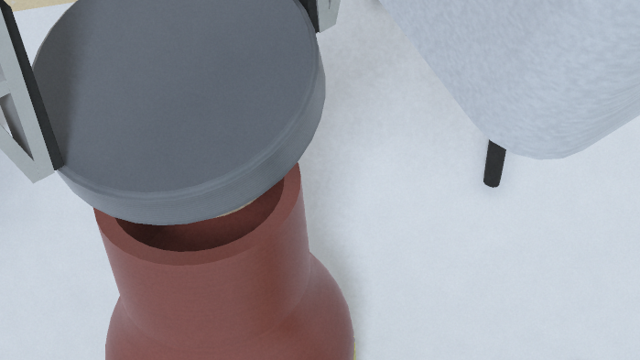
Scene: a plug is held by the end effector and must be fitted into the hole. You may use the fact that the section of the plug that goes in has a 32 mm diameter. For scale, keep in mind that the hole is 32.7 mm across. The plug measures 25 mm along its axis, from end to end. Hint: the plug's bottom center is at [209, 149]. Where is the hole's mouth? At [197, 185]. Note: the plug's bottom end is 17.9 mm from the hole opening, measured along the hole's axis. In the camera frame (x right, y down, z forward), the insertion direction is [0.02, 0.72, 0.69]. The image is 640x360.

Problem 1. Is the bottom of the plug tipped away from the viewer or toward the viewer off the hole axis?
Away
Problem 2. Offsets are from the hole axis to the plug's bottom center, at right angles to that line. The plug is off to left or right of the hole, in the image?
Right
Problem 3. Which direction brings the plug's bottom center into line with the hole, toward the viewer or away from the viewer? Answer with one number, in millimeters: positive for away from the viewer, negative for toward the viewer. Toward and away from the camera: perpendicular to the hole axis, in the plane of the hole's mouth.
10.1
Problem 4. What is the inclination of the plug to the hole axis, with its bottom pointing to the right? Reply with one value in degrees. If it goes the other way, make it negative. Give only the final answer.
8
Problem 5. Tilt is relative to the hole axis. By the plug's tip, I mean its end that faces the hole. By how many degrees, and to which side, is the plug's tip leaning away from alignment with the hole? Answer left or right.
8 degrees, right
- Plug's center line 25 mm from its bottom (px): [170, 67]
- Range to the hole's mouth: 20.3 cm
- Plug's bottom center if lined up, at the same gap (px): [182, 115]
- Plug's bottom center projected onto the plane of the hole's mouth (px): [222, 219]
